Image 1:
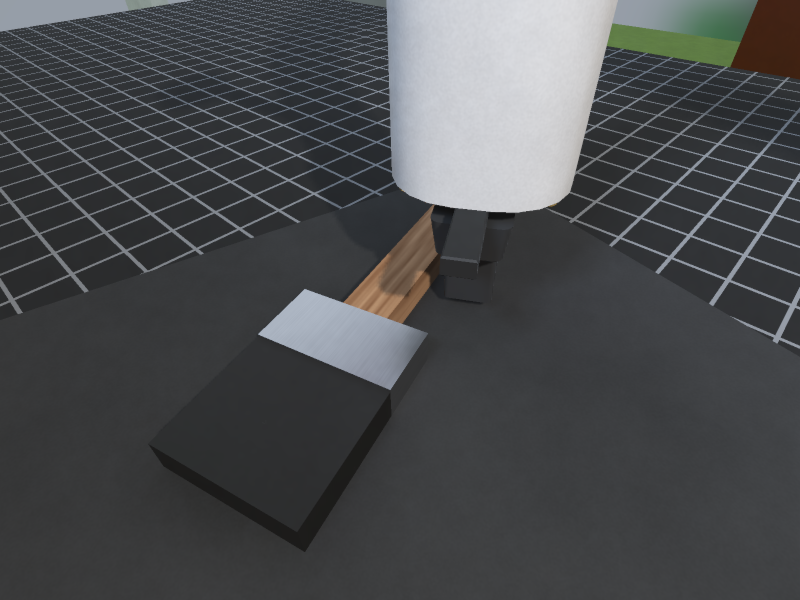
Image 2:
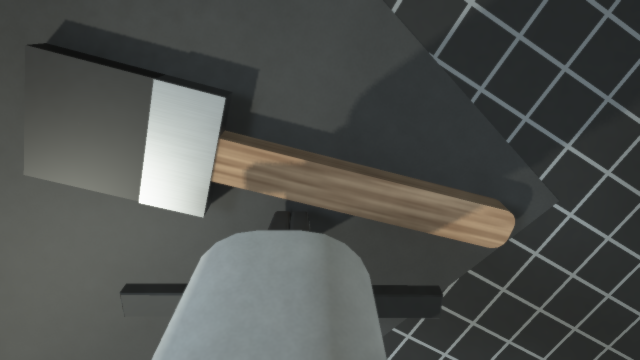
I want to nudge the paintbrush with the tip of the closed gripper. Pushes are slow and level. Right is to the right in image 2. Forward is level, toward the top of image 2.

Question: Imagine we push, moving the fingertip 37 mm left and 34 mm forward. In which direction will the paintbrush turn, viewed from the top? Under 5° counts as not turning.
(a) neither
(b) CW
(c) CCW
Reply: a

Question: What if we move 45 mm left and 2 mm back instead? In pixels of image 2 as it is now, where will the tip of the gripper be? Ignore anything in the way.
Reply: (187, 233)

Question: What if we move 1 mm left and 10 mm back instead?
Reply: (288, 250)
